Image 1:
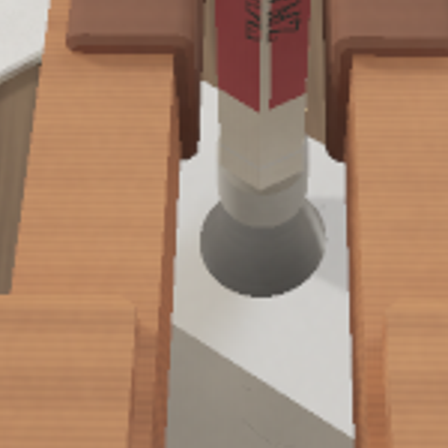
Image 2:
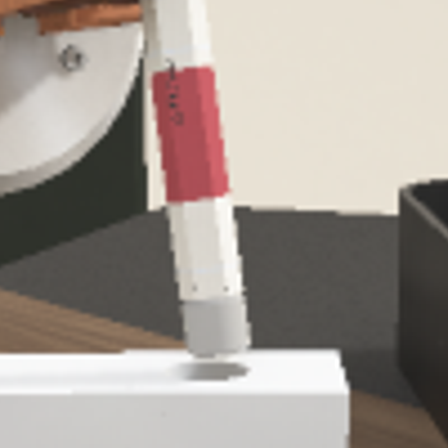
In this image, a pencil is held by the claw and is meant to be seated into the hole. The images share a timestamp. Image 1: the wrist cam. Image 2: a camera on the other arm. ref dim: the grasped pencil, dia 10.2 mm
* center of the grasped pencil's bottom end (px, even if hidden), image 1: (262, 187)
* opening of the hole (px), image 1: (262, 238)
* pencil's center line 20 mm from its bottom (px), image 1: (263, 94)
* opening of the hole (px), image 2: (206, 370)
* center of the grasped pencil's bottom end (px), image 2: (219, 353)
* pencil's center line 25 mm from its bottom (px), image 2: (198, 200)
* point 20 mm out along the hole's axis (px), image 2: (205, 250)
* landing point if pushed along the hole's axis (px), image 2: (219, 375)
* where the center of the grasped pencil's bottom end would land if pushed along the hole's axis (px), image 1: (263, 207)
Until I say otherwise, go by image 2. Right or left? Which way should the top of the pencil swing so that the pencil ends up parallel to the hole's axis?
right
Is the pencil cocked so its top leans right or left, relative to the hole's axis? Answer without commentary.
left
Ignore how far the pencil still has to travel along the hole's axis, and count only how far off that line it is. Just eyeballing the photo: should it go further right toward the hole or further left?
It should go further left.
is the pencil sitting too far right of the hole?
yes
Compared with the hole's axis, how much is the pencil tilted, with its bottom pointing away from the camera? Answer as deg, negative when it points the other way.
-6
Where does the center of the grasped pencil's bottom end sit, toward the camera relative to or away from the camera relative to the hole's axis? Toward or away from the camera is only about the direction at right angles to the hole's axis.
toward
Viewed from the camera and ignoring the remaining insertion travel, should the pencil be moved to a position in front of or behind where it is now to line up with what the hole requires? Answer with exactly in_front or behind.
behind
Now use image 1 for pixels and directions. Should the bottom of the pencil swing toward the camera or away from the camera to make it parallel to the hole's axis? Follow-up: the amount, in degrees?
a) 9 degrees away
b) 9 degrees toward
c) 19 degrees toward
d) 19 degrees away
b
